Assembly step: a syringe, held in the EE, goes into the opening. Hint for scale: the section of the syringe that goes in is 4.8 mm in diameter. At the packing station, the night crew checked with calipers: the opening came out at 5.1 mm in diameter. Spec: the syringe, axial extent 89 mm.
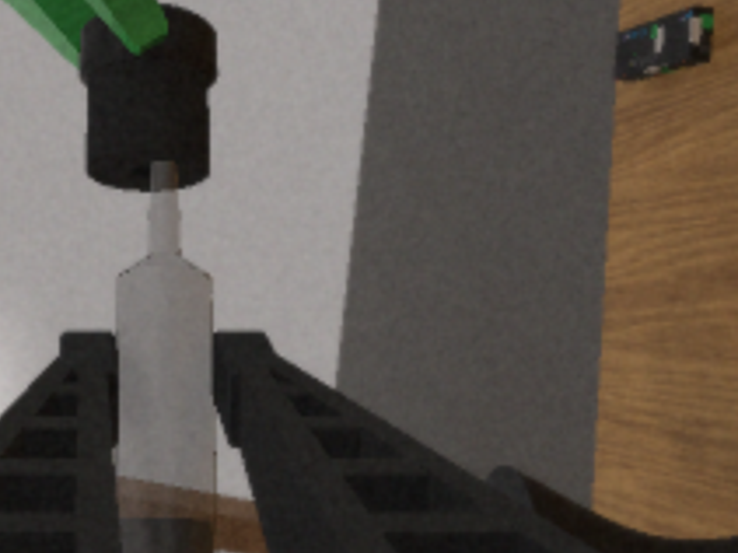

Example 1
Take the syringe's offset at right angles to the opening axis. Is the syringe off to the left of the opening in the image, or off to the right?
It's off to the right.
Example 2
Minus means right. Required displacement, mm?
2.4 mm
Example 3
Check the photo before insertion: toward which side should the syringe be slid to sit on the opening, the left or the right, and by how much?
The left, 2.4 mm
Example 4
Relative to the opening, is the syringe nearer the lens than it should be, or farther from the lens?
Nearer
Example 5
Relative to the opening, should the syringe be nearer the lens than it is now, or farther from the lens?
Farther
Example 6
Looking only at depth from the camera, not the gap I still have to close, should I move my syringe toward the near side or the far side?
Toward the far side.
